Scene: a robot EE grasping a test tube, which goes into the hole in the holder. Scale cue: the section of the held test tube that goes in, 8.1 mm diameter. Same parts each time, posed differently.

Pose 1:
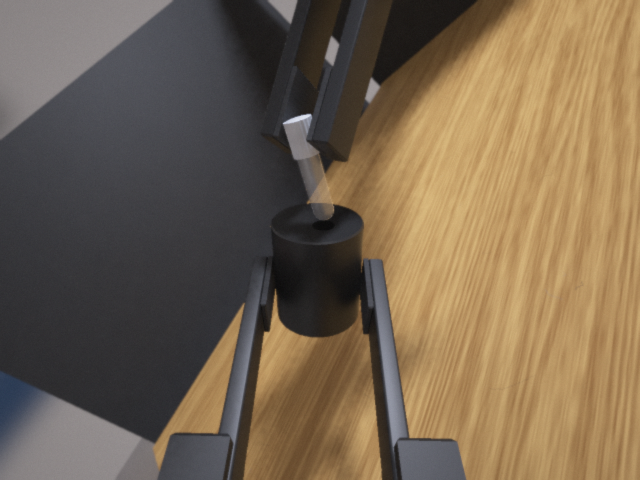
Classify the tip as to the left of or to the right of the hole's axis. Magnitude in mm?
Right, 1.1 mm

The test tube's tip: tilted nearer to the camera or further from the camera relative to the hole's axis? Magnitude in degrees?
Nearer, 1 degree

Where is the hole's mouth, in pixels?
(323, 225)

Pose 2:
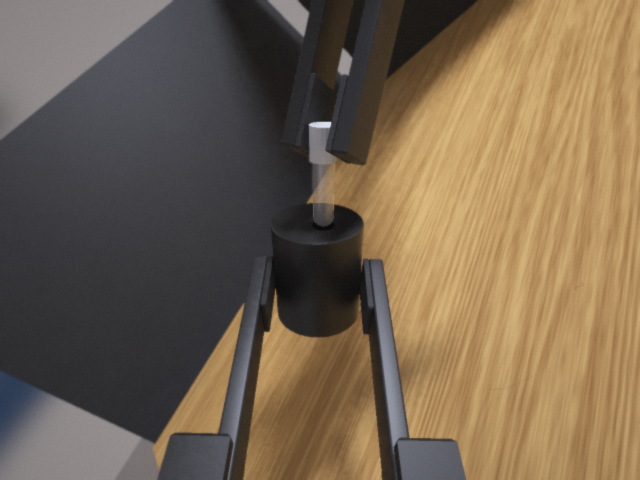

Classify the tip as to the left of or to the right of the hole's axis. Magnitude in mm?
0.0 mm

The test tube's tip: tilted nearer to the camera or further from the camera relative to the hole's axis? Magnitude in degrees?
0 degrees

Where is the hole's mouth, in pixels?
(323, 225)

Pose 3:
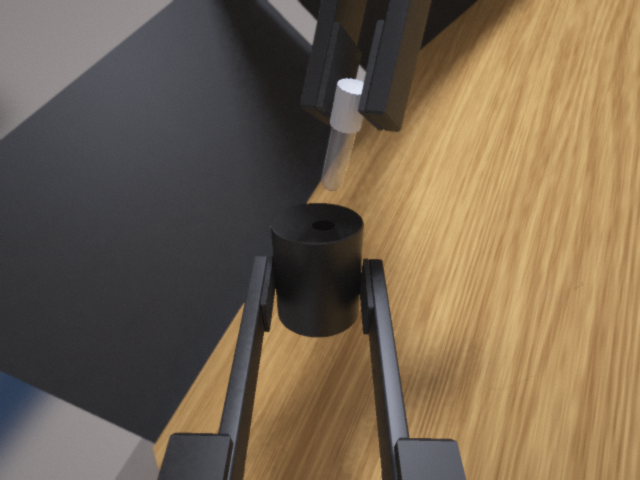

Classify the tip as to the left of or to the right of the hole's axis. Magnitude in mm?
Right, 2.7 mm

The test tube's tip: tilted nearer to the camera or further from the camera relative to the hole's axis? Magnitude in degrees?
Further, 18 degrees

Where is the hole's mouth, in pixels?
(323, 225)

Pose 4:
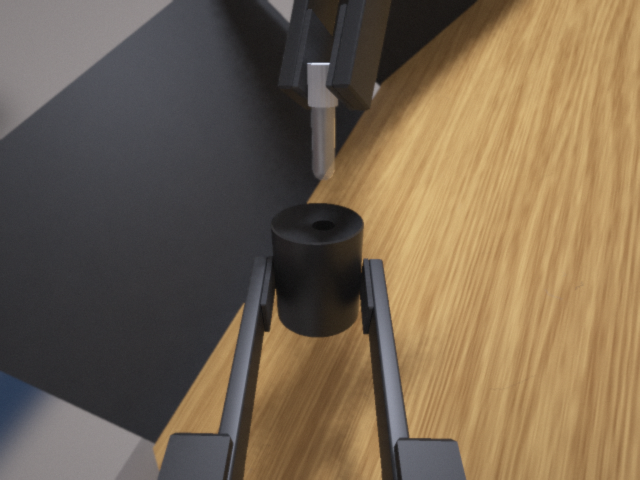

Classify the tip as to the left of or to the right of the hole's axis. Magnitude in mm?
Right, 0.1 mm

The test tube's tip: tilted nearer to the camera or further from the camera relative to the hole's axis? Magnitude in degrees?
0 degrees

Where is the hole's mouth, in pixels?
(323, 225)

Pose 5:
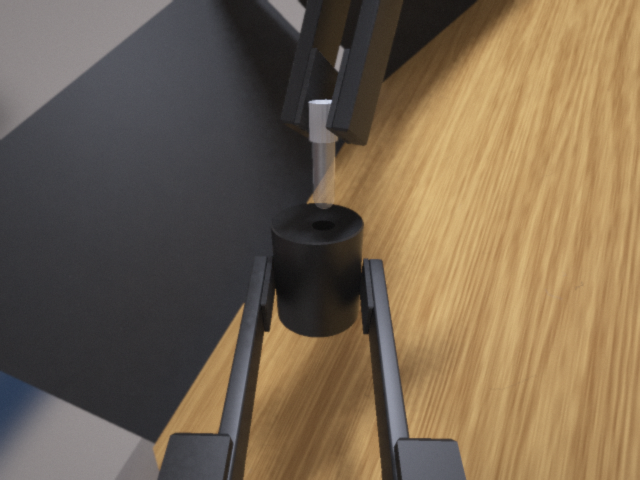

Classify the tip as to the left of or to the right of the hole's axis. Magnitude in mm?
Right, 0.3 mm

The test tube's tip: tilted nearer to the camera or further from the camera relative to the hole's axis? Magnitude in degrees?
0 degrees

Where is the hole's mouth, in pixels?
(323, 225)

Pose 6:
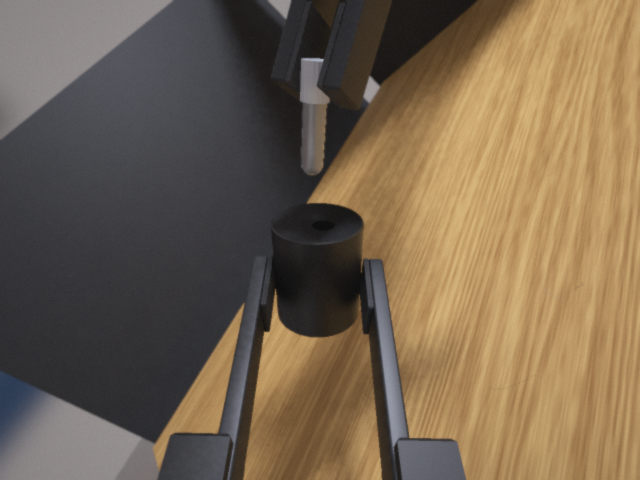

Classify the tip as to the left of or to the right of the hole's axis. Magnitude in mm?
Left, 4.4 mm

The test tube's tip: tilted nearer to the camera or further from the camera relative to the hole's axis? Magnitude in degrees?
Further, 2 degrees

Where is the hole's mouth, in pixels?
(323, 225)
